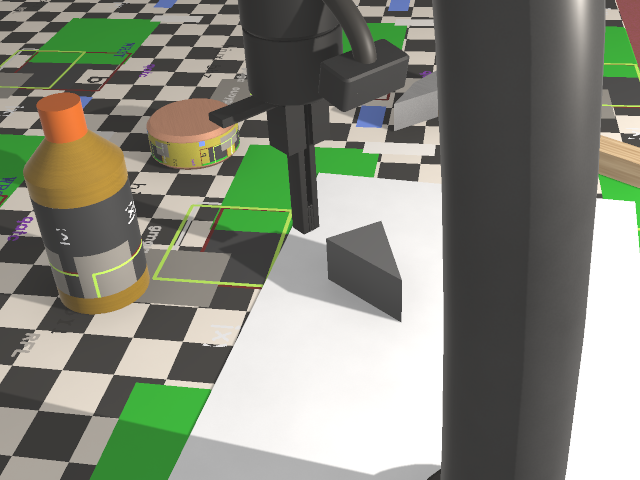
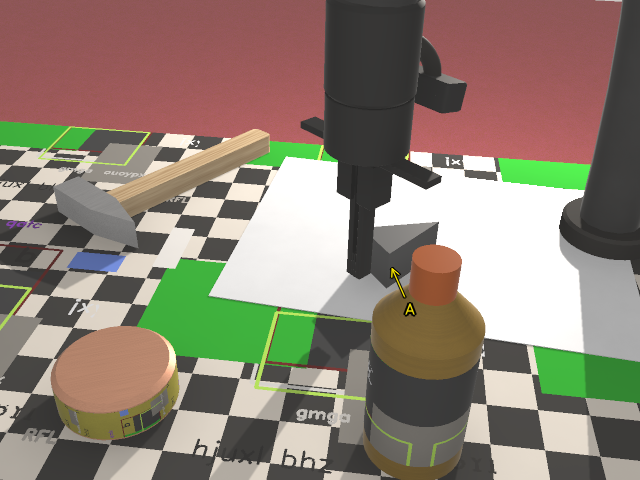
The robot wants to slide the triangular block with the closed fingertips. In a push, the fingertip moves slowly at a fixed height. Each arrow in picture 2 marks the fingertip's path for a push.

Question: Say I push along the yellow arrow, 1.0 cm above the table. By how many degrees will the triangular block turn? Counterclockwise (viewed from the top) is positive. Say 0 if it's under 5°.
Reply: -19
